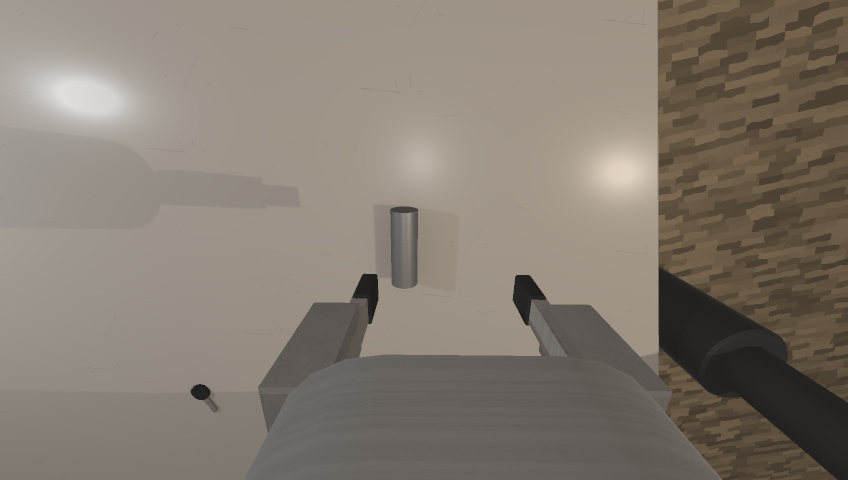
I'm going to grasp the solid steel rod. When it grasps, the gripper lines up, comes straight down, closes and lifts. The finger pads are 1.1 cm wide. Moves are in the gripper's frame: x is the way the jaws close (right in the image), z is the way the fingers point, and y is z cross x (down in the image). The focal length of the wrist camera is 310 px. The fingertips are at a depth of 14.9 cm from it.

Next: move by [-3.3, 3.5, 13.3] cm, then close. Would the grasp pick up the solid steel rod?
No.
